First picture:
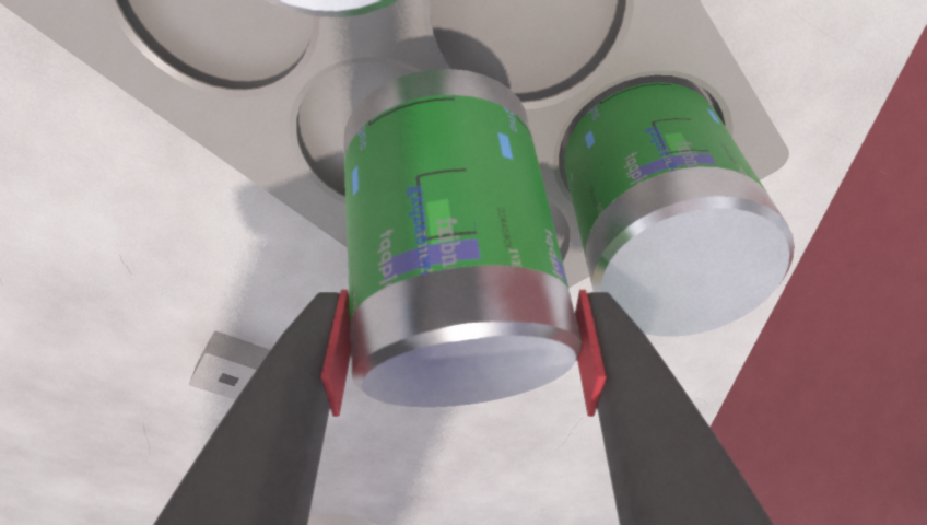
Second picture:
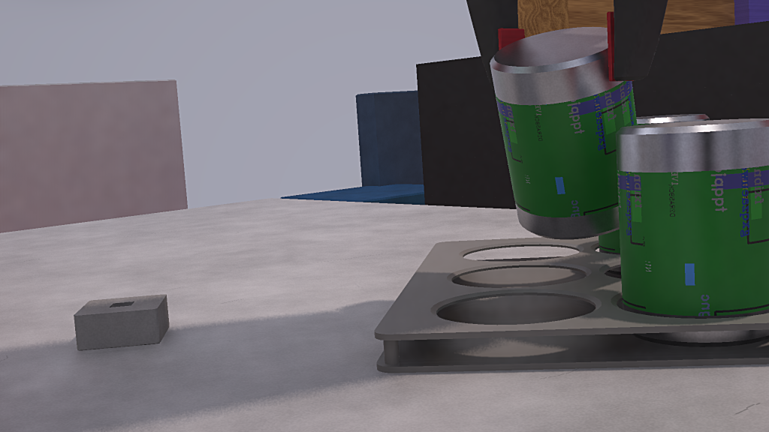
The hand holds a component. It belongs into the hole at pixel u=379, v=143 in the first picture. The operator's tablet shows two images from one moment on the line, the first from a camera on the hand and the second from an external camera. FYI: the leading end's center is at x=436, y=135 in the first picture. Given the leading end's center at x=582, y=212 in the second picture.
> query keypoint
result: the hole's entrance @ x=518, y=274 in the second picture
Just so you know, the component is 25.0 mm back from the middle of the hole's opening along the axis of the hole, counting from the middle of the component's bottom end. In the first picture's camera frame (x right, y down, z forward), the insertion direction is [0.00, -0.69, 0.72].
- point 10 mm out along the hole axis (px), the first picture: x=376, y=159
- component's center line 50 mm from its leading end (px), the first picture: x=458, y=290
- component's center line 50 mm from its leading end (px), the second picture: x=564, y=99
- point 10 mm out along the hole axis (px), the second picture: x=517, y=250
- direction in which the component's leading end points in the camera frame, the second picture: [0.22, 0.90, 0.39]
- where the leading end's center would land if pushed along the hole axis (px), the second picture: x=584, y=271
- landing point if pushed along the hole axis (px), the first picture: x=439, y=94
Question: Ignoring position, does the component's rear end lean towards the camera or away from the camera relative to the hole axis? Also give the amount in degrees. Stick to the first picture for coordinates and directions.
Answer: away, 16°
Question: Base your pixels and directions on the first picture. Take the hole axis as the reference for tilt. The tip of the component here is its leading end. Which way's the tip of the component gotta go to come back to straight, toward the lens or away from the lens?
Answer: Away
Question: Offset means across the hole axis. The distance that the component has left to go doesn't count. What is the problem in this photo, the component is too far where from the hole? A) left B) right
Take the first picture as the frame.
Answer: B
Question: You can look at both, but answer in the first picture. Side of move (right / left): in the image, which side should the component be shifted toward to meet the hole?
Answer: Left
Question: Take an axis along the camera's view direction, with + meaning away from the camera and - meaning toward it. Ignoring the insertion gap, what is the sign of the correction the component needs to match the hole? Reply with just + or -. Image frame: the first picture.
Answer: +
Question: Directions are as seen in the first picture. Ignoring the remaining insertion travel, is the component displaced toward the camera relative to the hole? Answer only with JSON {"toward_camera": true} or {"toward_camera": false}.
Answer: {"toward_camera": true}
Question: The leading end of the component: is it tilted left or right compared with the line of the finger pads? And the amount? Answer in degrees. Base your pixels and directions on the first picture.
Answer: left, 7°
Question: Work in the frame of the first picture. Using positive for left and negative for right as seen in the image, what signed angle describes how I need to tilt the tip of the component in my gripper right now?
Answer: -10°
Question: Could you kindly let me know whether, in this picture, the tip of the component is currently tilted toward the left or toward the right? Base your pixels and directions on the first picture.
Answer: The tip is tilted toward the left.
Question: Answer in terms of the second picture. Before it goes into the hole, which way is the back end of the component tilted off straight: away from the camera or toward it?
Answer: The back end is tilted 18° toward the camera.
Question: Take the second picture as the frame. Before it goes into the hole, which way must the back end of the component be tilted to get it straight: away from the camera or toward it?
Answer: The back end must be tilted 18° away from the camera.
